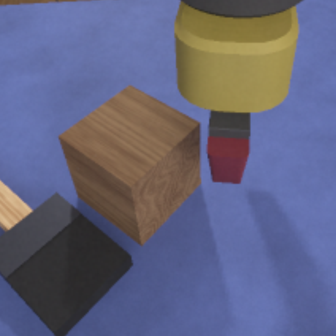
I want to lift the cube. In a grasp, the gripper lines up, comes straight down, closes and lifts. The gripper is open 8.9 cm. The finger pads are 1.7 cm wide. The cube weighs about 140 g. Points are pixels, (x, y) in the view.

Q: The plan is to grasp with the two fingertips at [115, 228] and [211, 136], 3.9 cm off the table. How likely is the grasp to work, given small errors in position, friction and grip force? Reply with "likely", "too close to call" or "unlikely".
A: likely
